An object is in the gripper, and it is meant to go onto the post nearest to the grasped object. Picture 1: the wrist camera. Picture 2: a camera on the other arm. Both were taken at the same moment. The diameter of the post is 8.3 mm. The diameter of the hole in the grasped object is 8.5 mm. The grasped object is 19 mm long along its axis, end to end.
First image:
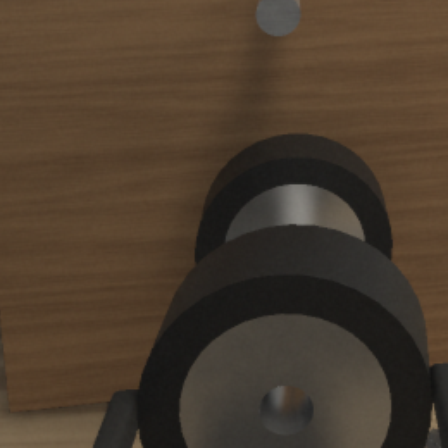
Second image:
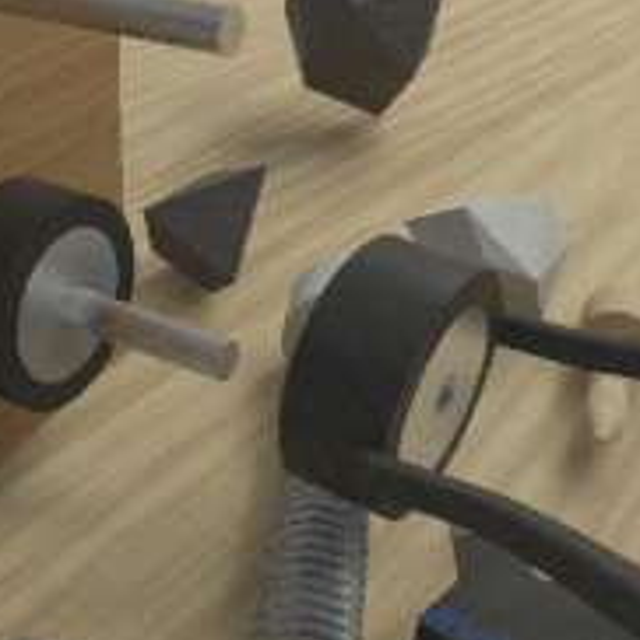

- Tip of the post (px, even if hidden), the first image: [295, 328]
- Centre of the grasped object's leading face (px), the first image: [296, 345]
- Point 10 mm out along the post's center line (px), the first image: [295, 354]
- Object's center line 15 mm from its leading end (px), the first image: [288, 395]
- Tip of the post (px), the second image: [228, 361]
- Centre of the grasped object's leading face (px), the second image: [347, 356]
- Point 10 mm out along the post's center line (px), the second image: [275, 377]
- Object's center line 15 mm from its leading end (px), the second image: [423, 388]
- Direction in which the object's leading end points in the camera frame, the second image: [-0.87, -0.34, 0.35]
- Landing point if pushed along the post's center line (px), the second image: [229, 318]
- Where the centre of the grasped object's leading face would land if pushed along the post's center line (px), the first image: [296, 284]

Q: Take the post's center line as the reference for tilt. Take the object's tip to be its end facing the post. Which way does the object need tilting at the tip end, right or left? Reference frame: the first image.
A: Left

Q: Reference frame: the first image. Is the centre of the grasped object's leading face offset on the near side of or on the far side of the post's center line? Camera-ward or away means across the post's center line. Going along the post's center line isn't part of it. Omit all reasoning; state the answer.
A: Near side

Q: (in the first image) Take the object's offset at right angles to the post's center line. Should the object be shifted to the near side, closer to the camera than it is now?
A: No

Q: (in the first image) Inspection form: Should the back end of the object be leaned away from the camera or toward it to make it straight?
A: The back end should be leaned 2° toward the camera.

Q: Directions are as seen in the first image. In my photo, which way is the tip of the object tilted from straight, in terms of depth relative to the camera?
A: Toward the camera
